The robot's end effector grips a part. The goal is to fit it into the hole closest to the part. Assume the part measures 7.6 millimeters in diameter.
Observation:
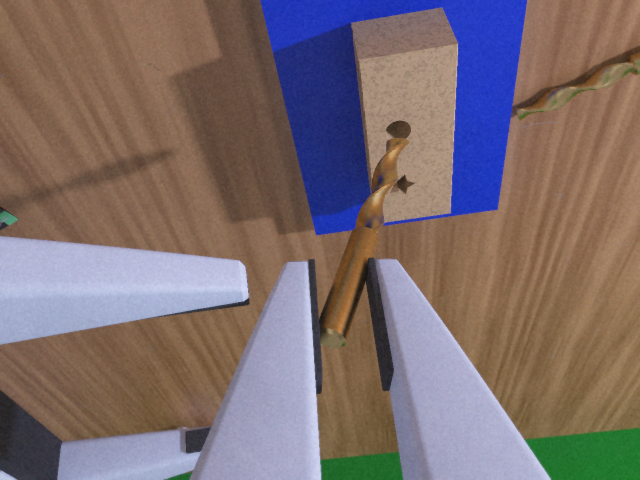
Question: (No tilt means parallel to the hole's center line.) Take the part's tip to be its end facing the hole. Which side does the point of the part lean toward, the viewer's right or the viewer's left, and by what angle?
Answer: The viewer's right, 19°

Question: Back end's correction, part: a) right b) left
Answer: a

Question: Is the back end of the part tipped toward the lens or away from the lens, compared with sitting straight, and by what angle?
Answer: Toward the lens, 6°

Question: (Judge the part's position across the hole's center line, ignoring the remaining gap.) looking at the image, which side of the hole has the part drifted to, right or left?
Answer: left

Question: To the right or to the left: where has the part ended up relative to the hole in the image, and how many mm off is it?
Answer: To the left, 1 mm

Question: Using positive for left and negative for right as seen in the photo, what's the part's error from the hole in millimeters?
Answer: +1 mm

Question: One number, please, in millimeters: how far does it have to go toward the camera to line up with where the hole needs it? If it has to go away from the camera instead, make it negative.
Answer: -3 mm

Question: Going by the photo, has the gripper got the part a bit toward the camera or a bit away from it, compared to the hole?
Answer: A bit toward the camera, 3 mm.
